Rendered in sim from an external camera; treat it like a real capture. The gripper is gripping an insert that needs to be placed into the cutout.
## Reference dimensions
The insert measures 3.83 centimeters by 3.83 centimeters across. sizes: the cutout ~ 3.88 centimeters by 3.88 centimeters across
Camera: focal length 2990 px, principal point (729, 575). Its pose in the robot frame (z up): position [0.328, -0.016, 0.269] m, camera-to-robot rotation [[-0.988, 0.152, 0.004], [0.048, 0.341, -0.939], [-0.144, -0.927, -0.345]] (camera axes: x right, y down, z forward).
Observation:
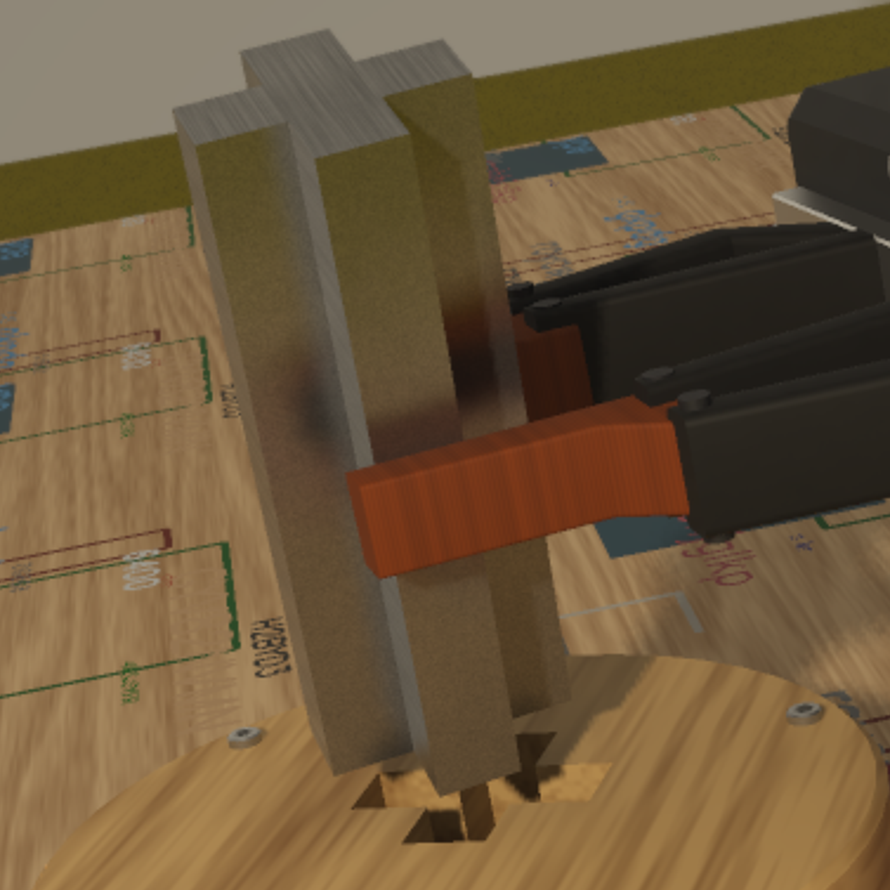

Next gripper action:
Swing the insert's back end 14° to the far side, pivoting on its leading end. Turn it 34° clockwise, as seen from its back end. Shift the insert 4.0 mm right and 1.3 mm to the near side. Then slide it straight in.

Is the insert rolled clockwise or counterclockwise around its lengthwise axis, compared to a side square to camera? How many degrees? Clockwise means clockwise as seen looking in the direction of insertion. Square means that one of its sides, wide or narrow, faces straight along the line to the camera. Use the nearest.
counterclockwise, 11°

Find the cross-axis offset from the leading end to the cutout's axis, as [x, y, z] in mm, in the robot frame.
[-4.1, 0.9, 0.0]

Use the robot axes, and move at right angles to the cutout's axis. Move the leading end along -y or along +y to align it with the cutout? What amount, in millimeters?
+y, 0.9 mm

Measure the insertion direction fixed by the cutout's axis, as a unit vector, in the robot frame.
[0.00, 0.00, -1.00]

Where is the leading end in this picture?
(441, 715)

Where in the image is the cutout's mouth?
(481, 786)

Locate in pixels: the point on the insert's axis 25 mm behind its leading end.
(416, 582)

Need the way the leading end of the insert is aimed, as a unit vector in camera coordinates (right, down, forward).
[0.10, 0.82, 0.57]

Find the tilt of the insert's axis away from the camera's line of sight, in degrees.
54°

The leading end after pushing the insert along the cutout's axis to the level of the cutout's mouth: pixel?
(455, 787)
